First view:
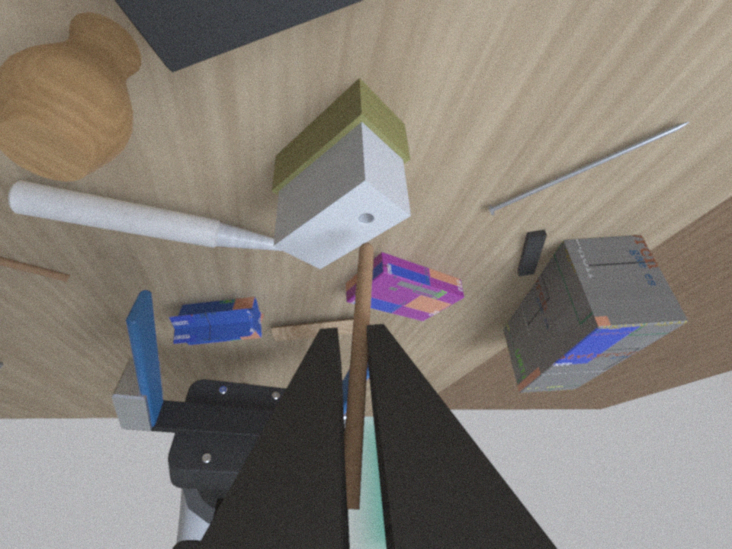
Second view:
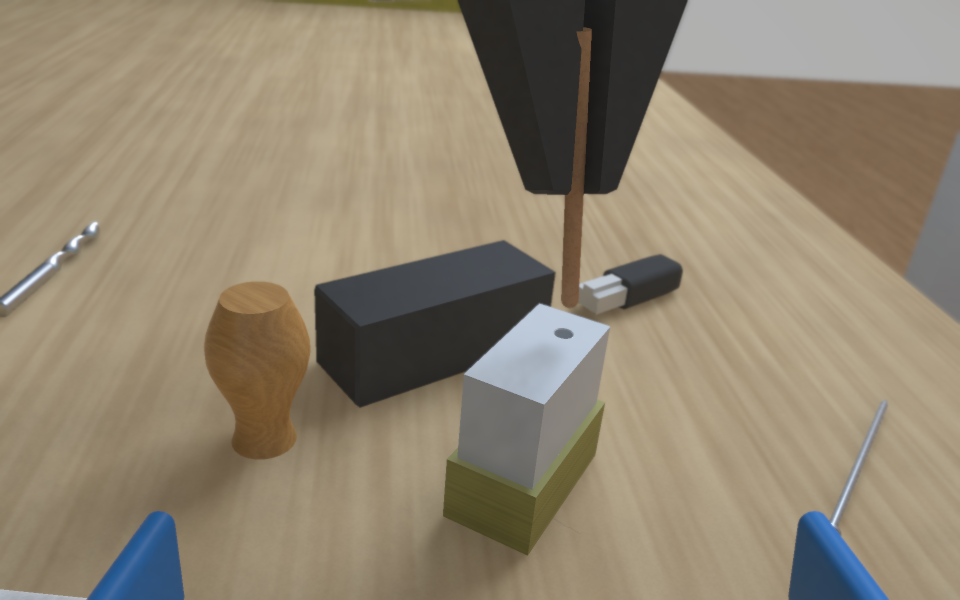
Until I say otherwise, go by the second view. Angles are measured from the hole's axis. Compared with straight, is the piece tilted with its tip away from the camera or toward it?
It's tilted with its tip away from the camera.
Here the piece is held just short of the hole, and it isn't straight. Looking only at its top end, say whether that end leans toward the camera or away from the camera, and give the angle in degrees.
Toward the camera, 3°
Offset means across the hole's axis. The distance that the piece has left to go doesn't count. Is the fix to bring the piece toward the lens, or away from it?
Away from the lens, 1.2 mm.
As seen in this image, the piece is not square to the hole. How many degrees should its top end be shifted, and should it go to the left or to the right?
5 degrees, to the right
